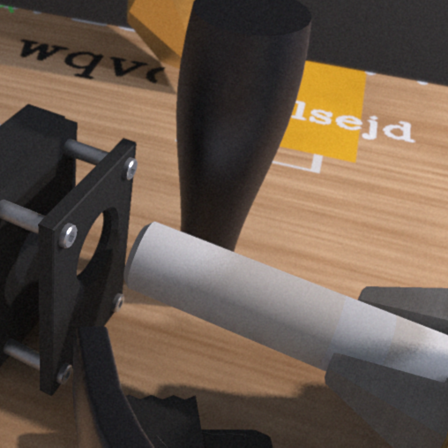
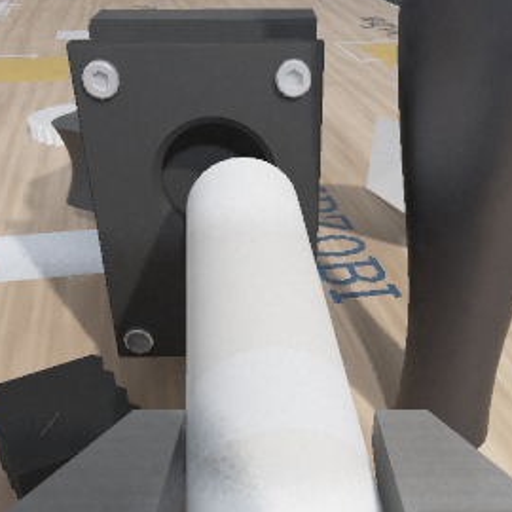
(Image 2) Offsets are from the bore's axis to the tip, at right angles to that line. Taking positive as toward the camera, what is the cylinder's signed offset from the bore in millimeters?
-0.8 mm
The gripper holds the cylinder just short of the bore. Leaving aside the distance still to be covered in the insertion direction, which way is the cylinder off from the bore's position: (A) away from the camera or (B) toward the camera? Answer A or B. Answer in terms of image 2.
A
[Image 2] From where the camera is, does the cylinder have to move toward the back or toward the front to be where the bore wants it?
front
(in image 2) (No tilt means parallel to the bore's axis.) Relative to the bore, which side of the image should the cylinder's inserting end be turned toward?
Right
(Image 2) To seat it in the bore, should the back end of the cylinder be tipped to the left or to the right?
left
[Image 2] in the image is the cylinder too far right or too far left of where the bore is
too far right
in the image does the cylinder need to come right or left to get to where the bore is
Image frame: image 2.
left
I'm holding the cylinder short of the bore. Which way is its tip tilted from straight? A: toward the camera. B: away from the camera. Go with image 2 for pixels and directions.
A
